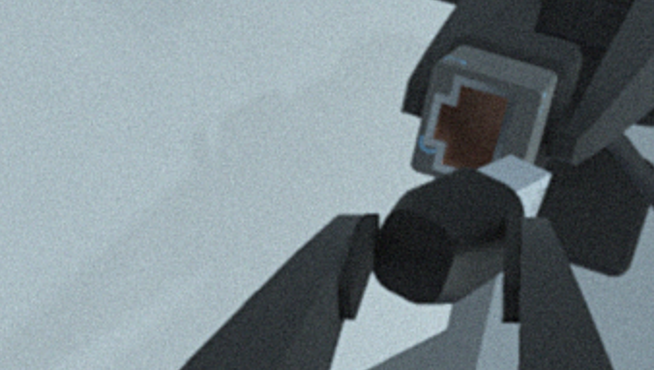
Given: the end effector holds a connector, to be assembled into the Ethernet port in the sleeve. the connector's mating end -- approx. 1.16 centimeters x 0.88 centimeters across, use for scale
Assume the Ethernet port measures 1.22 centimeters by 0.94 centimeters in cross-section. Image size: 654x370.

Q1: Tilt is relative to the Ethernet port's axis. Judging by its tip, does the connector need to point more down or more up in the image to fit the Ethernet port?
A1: up

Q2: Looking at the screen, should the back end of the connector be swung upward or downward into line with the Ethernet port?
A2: downward

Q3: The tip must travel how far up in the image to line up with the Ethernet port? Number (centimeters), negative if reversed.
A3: 0.90

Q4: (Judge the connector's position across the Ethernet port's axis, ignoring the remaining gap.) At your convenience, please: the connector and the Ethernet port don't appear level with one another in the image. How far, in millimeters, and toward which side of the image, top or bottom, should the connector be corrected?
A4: Toward the top, 9.0 mm

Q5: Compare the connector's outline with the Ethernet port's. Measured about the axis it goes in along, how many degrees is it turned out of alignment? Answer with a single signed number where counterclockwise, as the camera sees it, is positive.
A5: -5 degrees

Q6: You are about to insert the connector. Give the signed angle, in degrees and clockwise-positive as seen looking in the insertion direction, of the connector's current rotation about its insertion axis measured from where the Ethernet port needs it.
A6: +5°

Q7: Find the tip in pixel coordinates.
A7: (518, 200)

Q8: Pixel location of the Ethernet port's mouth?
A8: (474, 131)

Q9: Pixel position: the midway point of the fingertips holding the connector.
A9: (443, 230)

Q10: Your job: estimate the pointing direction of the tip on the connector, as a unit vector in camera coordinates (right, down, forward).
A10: [0.41, -0.26, 0.87]

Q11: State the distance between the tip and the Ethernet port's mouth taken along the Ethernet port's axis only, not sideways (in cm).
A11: 0.29 cm

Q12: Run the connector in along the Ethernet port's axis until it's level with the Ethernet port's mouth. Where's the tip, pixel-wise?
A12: (521, 194)

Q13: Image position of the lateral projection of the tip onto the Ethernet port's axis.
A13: (470, 136)
